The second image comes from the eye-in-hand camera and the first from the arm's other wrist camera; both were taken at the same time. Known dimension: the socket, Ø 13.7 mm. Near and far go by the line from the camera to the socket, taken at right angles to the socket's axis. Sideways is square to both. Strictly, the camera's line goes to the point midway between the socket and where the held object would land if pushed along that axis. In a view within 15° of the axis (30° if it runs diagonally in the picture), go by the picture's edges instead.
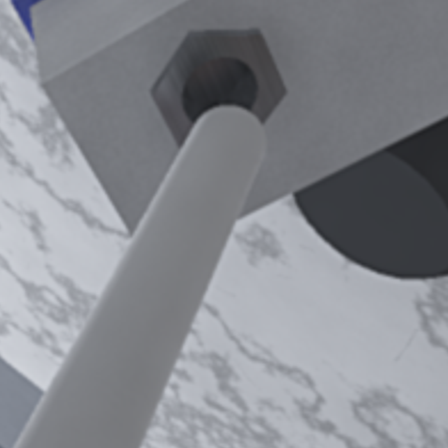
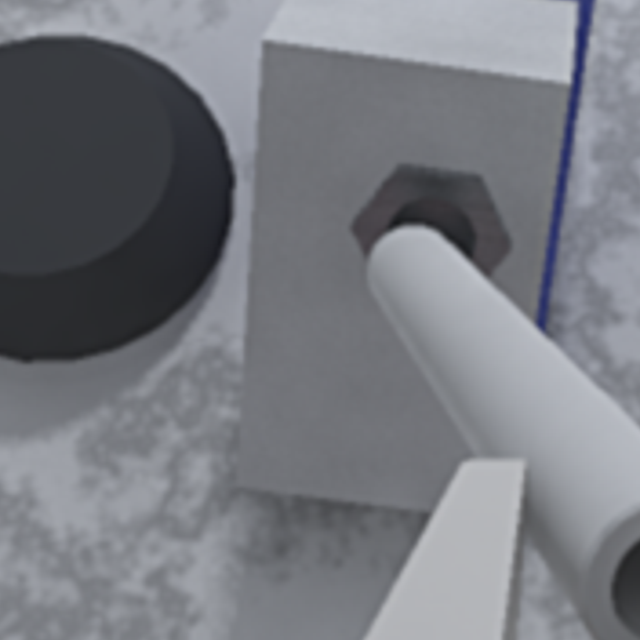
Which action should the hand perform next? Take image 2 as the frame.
Swing the held tube's back end 10 degrees to the left and 20 degrees further from the camera, pivoting on its leading end. Shift the held tube 1.5 mm to the right and 1.7 mm further from the camera. Then guide it straight in.
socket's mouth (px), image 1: (219, 94)
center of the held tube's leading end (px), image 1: (228, 142)
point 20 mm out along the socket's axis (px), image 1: (242, 146)
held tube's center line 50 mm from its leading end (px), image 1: (154, 293)
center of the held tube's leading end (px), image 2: (412, 271)
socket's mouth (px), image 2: (431, 239)
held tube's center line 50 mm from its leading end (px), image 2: (474, 347)
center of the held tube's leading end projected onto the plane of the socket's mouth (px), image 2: (423, 227)
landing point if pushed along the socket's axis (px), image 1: (213, 105)
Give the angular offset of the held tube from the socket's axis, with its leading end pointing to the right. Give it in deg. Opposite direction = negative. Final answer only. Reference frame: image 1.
19
